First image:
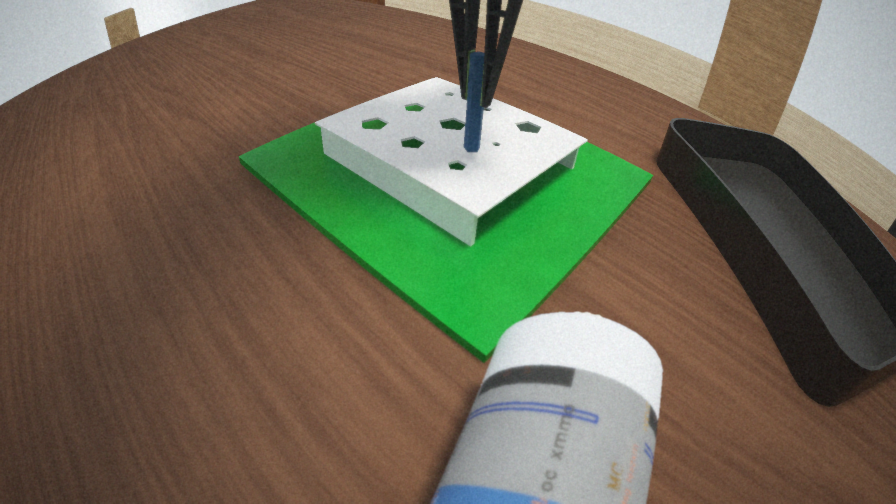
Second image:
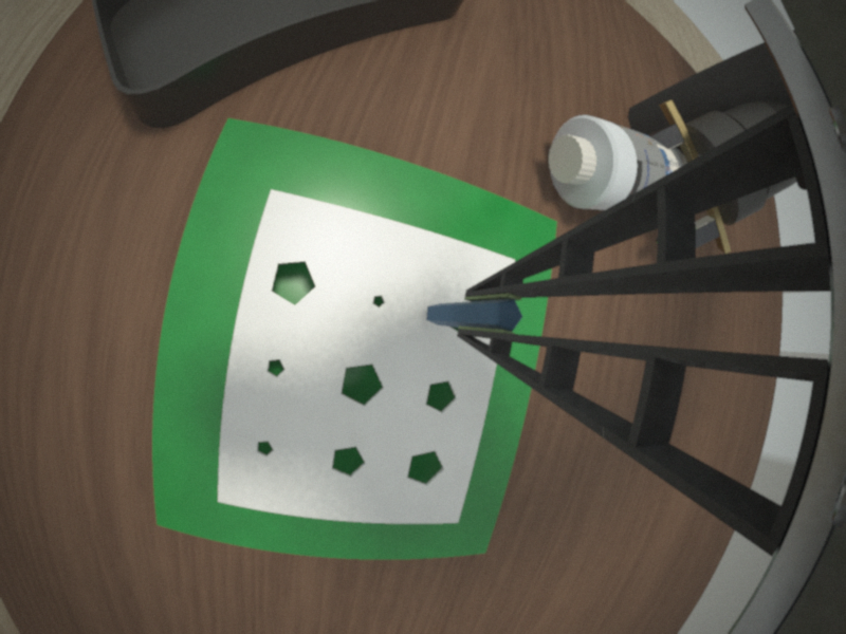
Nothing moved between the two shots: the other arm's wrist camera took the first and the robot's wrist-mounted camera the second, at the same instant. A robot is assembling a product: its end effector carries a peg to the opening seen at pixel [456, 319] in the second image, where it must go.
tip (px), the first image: (471, 149)
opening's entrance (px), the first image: (457, 165)
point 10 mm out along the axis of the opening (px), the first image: (458, 149)
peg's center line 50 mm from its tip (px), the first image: (479, 62)
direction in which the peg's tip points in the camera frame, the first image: [-0.03, 0.72, 0.70]
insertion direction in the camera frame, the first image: [-0.04, 0.71, 0.70]
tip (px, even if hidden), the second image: (435, 314)
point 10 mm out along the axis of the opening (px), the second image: (467, 319)
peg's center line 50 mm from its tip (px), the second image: (501, 314)
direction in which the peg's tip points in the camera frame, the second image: [-0.32, -0.01, 0.95]
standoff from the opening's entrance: 4.9 mm
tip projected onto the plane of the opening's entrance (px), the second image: (431, 314)
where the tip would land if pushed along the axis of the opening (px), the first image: (471, 157)
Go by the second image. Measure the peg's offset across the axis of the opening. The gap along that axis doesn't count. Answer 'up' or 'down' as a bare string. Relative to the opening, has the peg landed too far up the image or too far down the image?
up
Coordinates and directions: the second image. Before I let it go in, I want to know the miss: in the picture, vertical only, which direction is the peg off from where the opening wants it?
Up
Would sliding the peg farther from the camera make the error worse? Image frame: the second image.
No
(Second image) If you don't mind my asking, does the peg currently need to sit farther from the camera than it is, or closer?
farther
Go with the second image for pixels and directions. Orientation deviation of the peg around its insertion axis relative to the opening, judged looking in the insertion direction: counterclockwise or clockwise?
counterclockwise
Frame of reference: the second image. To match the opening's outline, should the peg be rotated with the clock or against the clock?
with
